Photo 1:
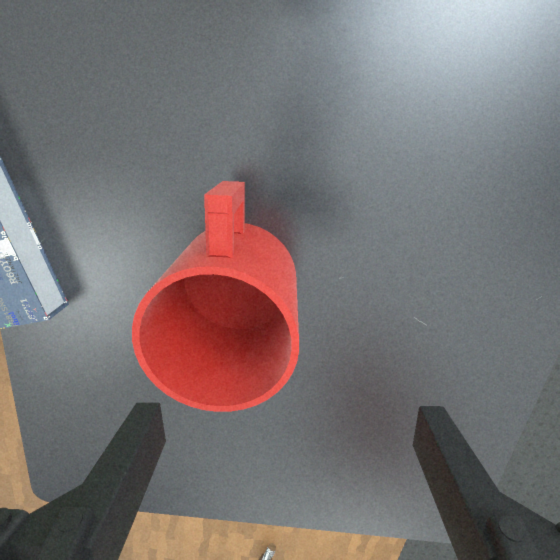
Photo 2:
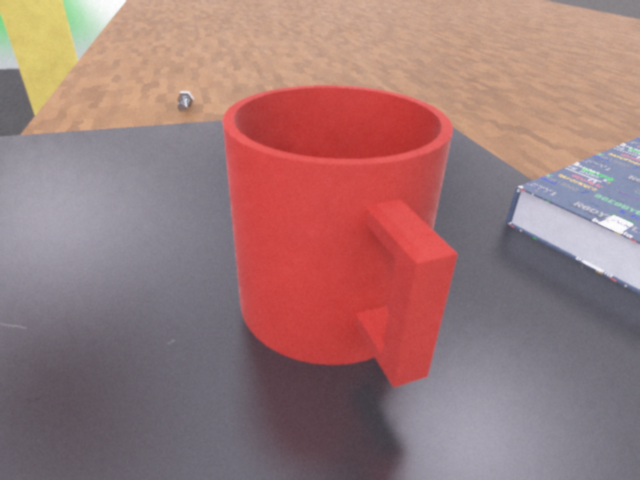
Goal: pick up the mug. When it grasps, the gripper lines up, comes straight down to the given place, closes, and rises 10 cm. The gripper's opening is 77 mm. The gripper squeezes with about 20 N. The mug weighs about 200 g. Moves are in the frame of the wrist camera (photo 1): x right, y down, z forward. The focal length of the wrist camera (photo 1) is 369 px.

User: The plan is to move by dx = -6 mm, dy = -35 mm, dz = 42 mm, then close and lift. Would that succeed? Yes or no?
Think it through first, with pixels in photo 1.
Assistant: Open fingertips: (181, 301) and (365, 302)
Their height above the table: 87 mm
Way in: clear.
Between the pads: nothing. They close 6 mm short of it.
Answer: No

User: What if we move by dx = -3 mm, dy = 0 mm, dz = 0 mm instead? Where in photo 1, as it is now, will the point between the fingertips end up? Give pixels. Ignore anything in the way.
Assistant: (279, 424)

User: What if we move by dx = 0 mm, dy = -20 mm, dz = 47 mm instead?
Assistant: (285, 335)

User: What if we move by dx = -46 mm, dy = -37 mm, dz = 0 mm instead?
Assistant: (137, 304)

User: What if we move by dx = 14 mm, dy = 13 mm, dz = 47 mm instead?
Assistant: (318, 412)

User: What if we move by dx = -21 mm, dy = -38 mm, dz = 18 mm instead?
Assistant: (227, 296)

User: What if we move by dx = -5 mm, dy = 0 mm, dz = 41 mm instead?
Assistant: (275, 386)

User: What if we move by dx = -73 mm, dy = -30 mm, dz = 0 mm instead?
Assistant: (49, 327)

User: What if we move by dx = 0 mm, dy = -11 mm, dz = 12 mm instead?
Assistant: (287, 377)
